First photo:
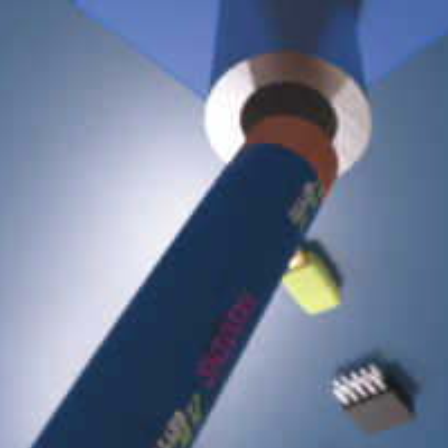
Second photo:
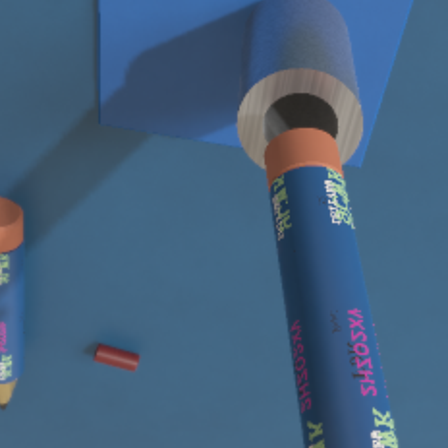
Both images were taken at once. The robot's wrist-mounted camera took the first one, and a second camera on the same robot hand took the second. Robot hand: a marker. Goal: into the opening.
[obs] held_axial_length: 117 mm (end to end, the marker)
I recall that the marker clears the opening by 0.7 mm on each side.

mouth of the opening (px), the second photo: (300, 127)
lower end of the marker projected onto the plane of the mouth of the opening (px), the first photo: (293, 123)
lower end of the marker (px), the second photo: (300, 150)
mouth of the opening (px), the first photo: (288, 122)
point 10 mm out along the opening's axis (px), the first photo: (288, 151)
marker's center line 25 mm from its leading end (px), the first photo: (248, 226)
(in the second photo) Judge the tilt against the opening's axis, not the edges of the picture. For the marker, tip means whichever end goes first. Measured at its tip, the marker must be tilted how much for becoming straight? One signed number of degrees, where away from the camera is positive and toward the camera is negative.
+16.5°
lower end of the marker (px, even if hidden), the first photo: (293, 155)
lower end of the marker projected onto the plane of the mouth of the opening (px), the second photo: (299, 124)
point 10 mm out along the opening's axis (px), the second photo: (301, 150)
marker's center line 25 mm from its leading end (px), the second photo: (315, 239)
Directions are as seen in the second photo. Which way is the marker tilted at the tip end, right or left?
Left
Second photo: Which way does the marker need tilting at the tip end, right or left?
Right
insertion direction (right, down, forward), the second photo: [-0.07, -0.72, 0.69]
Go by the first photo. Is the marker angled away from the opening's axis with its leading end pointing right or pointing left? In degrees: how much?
16.8° right
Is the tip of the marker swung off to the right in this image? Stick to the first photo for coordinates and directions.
Yes.
